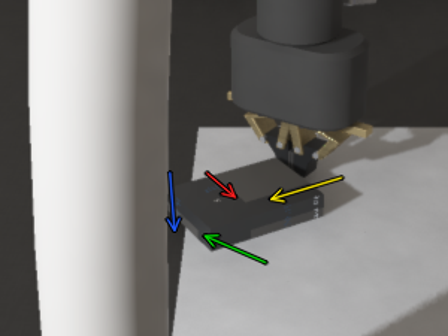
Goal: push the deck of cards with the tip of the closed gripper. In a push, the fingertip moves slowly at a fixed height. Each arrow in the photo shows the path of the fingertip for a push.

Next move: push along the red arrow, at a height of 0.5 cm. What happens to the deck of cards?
It slides along with almost no turn.
